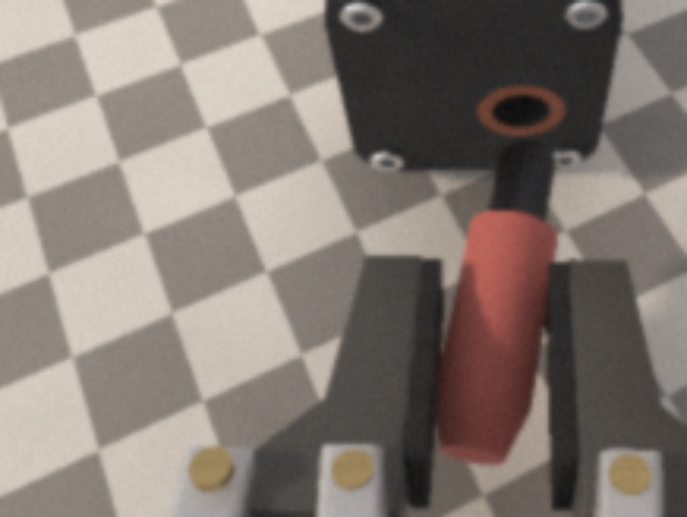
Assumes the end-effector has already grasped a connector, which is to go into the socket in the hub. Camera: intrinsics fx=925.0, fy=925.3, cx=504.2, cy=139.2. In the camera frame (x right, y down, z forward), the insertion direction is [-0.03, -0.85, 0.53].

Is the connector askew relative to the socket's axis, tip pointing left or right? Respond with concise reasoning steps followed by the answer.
Tip at (529, 151)
30 mm back along its center line: (494, 336)
If it were straight, that would be at (538, 338)
The difference has a component of 43.7 px left
At about 7.31 px/mm, that's 43.7 / 7.31 = 6.0 mm
Its tail end leans asin(6.0 / 30) = 12° that way, so its tip points right
Final answer: right
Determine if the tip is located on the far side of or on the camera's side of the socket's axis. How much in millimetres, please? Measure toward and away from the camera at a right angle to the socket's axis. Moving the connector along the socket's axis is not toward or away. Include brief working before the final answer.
Tip at (529, 151), socket at (521, 111)
Gap along the axis ≈ 7.6 mm
Pushed straight in, it lands at (527, 110)
Its miss has a component of 0.7 px towards the camera
Scale that way ≈ 3.53 px/mm
Offset = 0.7 / 3.53 = 0.2 mm
Final answer: 0.2 mm to the camera's side
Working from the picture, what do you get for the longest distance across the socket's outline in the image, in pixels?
59
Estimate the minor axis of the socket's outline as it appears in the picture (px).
33
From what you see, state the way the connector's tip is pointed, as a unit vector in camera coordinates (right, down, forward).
[0.17, -0.84, 0.52]
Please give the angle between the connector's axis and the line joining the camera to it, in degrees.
59
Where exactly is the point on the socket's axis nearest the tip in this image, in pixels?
(523, 152)
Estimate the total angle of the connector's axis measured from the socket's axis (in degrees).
12
